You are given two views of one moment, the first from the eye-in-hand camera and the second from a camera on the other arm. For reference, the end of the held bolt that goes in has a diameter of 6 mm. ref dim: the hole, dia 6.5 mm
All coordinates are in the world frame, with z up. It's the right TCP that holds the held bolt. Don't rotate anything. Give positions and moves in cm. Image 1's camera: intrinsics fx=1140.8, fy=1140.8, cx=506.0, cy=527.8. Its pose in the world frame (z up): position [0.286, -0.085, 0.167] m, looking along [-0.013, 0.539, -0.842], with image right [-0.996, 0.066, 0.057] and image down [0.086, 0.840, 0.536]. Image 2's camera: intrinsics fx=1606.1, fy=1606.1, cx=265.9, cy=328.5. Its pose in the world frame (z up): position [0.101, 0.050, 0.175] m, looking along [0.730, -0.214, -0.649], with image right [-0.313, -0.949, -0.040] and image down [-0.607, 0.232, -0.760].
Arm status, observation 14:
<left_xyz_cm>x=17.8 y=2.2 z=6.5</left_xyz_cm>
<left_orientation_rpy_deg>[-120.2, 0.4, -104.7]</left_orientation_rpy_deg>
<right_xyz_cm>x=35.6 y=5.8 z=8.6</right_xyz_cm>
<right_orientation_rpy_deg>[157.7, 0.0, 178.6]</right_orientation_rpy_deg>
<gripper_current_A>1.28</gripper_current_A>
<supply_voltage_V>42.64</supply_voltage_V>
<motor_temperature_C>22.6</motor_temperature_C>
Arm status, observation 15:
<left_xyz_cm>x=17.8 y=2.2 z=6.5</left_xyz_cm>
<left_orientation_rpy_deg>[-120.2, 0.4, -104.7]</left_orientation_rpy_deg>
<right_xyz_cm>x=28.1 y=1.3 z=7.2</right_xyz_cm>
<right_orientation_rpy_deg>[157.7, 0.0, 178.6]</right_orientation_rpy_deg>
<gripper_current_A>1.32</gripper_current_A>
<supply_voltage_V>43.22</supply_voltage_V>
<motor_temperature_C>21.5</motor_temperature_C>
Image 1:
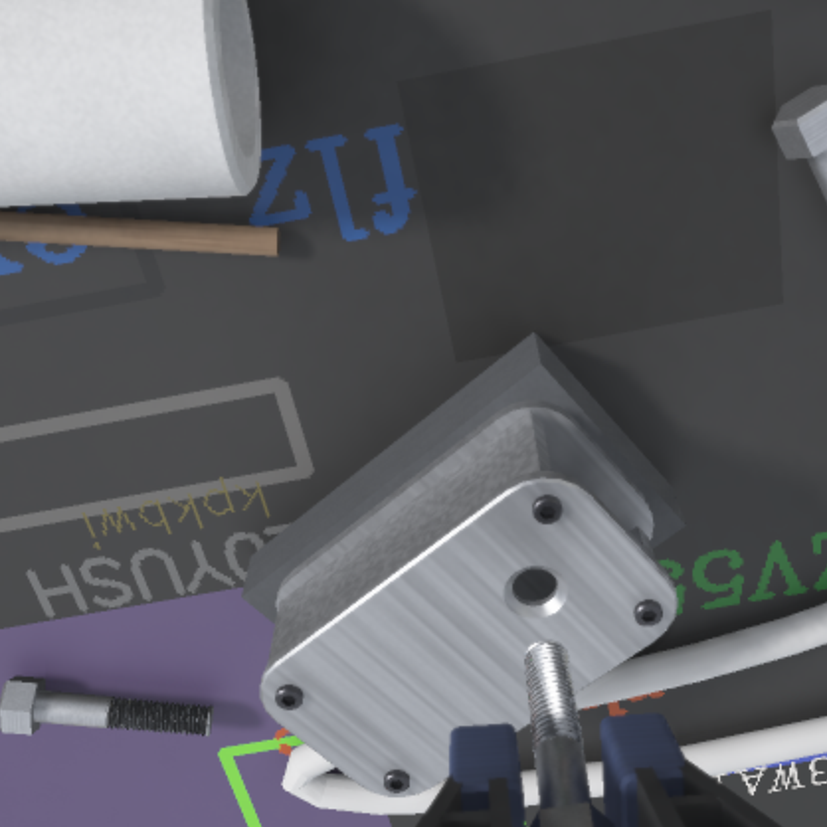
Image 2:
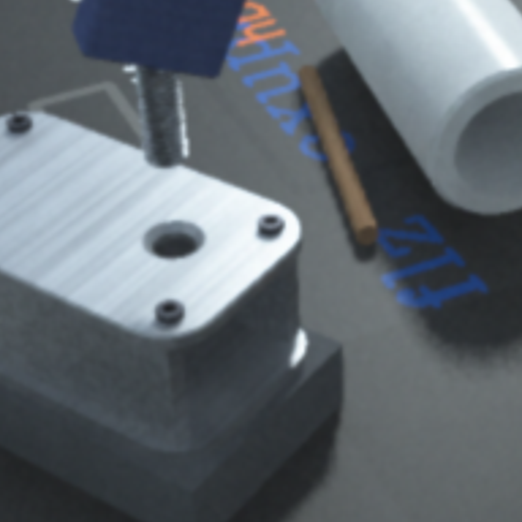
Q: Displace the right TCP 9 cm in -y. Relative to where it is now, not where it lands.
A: x=0.0 y=-9.0 z=0.0
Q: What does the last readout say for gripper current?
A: 1.32 A
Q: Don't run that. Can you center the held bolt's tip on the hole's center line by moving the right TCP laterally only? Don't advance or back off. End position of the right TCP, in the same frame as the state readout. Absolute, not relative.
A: x=28.1 y=1.3 z=7.2
